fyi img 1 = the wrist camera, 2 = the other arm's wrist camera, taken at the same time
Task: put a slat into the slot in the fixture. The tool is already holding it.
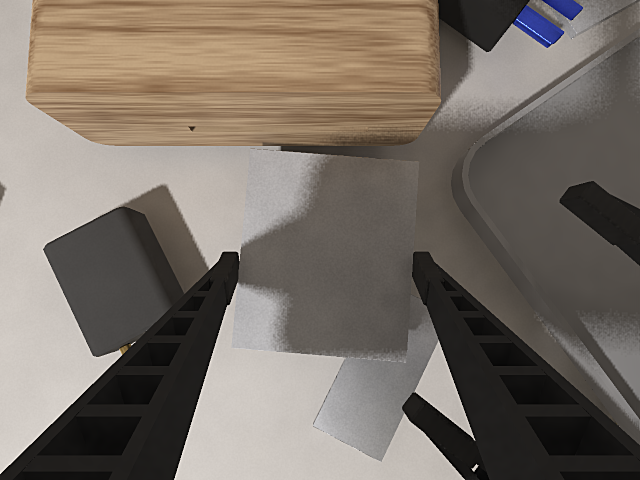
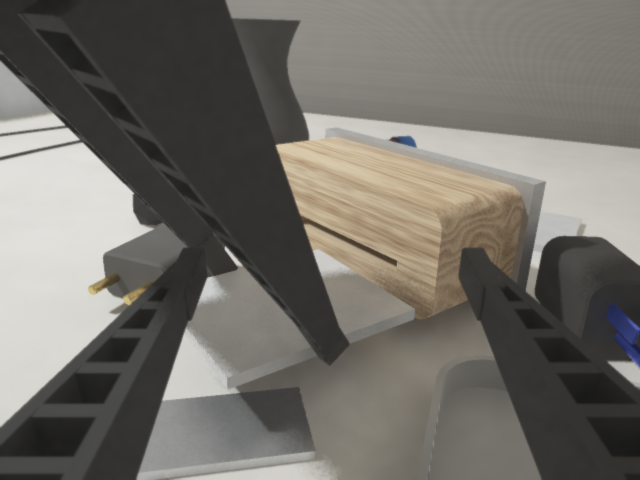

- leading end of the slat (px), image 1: [334, 156]
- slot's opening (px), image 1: [279, 129]
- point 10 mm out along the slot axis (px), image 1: [278, 156]
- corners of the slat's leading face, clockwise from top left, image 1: [250, 148], [419, 161], [416, 164], [252, 151]
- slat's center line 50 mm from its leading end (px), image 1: [323, 288]
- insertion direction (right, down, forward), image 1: [0.00, -1.00, 0.10]
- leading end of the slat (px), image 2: [361, 280]
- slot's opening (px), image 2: [343, 240]
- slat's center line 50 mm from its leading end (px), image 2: [251, 314]
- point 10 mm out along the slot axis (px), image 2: [326, 245]
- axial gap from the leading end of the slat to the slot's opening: 7.2 mm
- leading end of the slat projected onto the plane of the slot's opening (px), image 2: [374, 276]
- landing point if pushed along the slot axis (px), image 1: [334, 138]

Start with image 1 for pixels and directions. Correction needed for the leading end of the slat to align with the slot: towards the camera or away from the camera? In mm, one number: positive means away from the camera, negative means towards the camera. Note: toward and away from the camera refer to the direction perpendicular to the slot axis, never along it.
-8.4

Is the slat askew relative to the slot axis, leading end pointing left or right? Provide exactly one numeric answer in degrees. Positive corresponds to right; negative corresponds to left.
+5

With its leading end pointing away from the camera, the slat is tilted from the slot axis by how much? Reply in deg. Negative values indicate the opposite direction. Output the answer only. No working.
-2

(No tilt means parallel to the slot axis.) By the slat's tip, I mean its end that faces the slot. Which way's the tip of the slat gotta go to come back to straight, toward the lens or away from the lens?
Away
